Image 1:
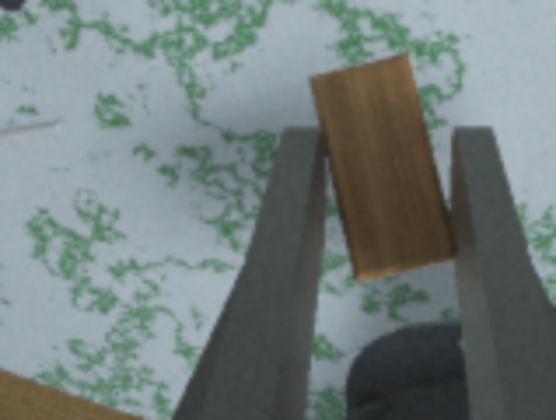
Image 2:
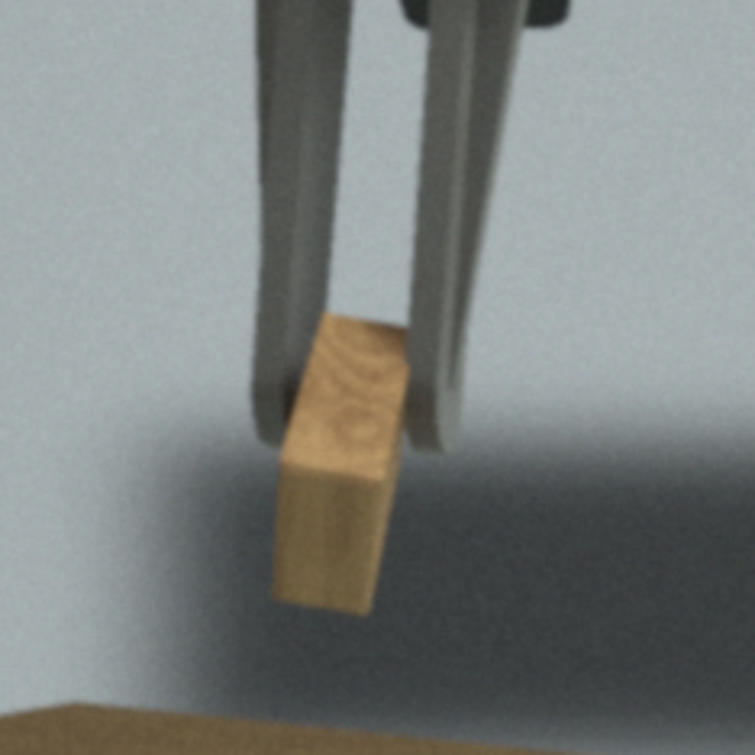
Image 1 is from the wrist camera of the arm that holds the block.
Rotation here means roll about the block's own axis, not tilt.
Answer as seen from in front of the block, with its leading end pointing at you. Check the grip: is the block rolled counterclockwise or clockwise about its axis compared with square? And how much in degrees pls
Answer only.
13 degrees clockwise

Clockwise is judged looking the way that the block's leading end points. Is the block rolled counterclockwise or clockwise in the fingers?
Counterclockwise

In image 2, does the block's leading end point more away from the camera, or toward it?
Toward
